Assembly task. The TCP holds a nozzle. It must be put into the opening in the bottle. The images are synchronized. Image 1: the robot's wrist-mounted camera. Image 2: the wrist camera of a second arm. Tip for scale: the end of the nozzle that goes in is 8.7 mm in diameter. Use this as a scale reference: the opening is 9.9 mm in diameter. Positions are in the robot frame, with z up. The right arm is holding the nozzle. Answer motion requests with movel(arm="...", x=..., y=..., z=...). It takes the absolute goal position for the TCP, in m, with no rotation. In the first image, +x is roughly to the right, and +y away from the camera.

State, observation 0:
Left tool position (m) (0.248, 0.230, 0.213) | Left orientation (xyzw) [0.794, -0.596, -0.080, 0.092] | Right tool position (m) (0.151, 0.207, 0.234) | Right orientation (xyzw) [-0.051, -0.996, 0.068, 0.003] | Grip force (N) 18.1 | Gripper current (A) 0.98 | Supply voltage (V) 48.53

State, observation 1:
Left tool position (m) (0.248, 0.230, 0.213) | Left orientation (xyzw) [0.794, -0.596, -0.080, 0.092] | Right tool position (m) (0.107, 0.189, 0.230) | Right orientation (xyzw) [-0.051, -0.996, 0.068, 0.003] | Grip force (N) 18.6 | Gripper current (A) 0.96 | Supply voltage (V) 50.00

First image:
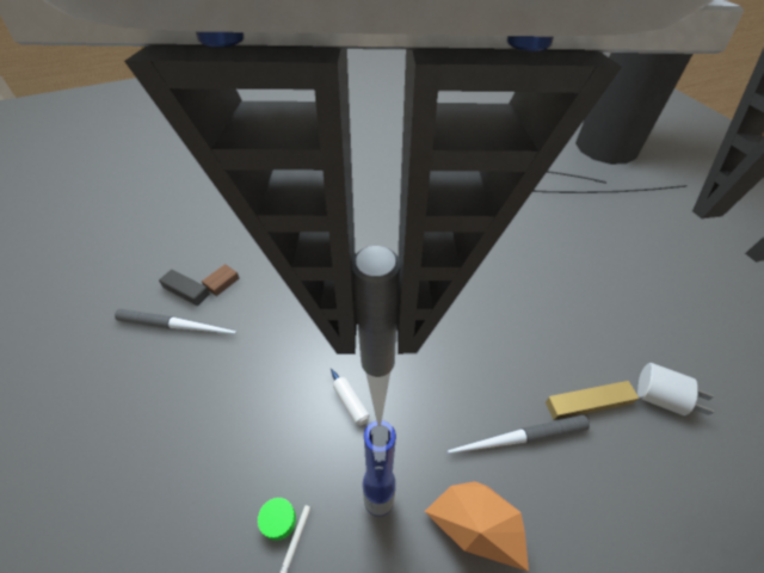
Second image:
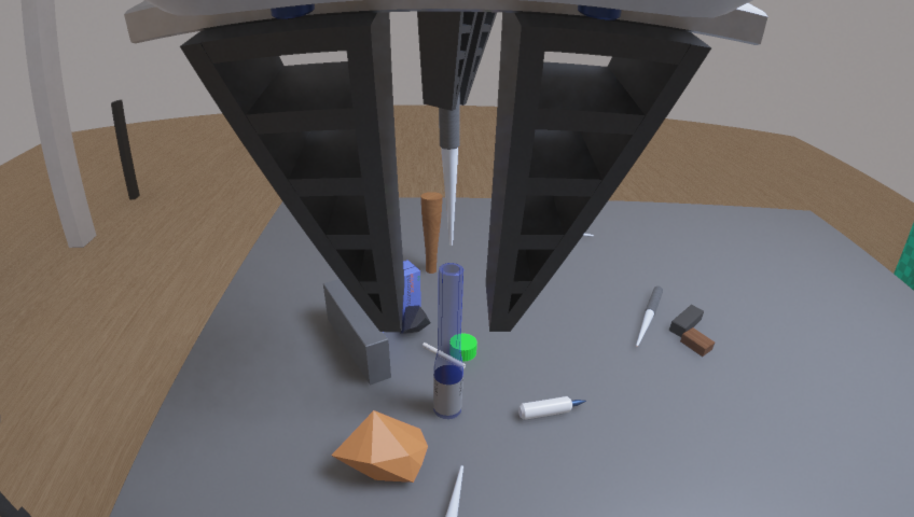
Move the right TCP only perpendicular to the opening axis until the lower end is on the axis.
movel(arm="right", x=0.107, y=0.189, z=0.230)
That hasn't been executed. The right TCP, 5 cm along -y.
movel(arm="right", x=0.107, y=0.139, z=0.230)
